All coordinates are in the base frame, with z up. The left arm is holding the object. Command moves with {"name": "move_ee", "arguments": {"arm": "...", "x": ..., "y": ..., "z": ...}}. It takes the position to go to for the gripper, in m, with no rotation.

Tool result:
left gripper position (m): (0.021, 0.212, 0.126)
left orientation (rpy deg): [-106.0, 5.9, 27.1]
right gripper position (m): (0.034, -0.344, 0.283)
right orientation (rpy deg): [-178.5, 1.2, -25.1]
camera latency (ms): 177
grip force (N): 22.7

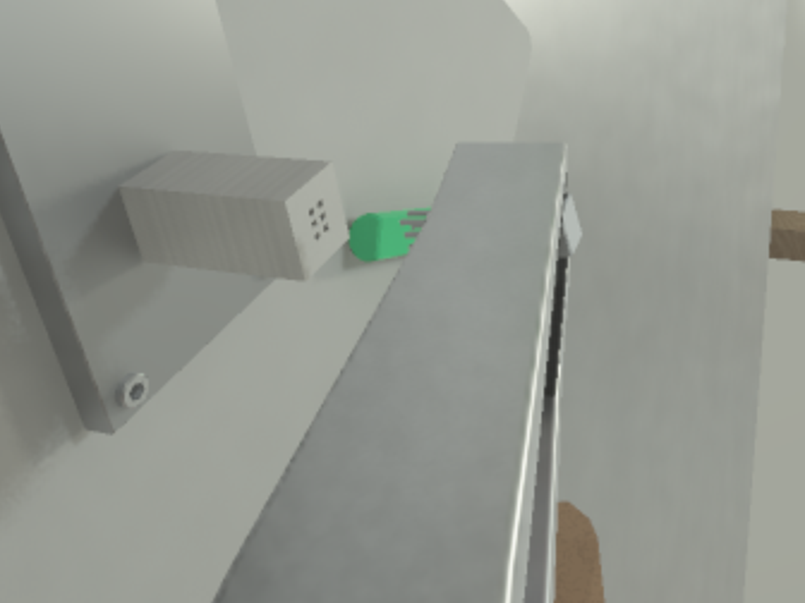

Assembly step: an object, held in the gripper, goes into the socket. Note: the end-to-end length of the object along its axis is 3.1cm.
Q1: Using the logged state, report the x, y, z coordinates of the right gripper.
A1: (0.034, -0.344, 0.283)

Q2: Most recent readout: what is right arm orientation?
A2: [-178.5, 1.2, -25.1]

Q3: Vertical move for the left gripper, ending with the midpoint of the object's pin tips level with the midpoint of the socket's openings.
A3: {"name": "move_ee", "arguments": {"arm": "left", "x": 0.021, "y": 0.212, "z": 0.108}}
